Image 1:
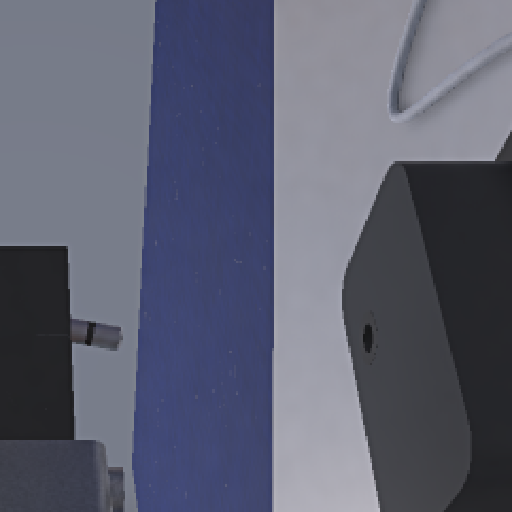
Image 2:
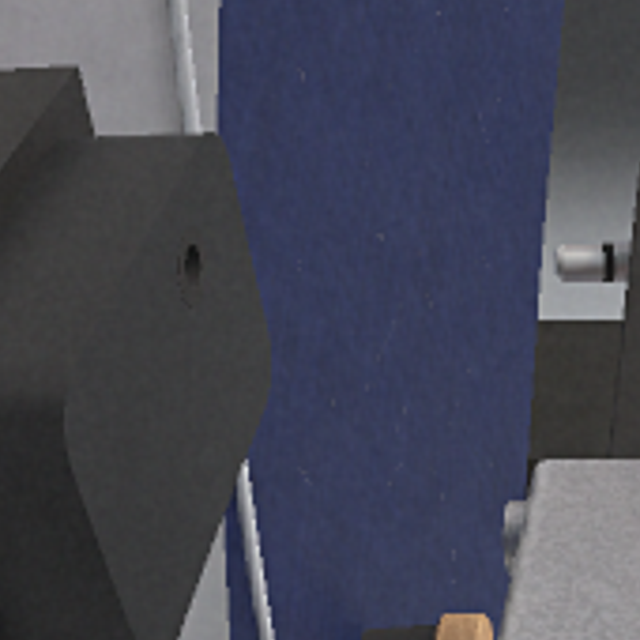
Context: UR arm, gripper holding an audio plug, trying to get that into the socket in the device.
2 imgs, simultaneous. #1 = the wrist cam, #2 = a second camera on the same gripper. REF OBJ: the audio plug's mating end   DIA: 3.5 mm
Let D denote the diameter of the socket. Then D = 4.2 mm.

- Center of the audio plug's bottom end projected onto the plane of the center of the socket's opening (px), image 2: (192, 267)
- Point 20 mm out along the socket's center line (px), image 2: (393, 263)
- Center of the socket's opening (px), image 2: (192, 266)
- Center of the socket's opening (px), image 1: (368, 338)
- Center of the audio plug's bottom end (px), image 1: (122, 339)
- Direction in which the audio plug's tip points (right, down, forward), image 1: [0.98, 0.18, 0.00]
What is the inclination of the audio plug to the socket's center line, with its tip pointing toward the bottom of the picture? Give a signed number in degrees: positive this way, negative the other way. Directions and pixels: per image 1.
11
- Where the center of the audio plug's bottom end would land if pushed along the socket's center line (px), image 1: (368, 338)
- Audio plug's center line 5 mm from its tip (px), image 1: (87, 333)
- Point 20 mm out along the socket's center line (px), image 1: (228, 338)
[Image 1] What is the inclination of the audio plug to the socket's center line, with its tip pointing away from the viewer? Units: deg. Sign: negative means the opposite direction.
0
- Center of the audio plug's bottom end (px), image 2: (556, 263)
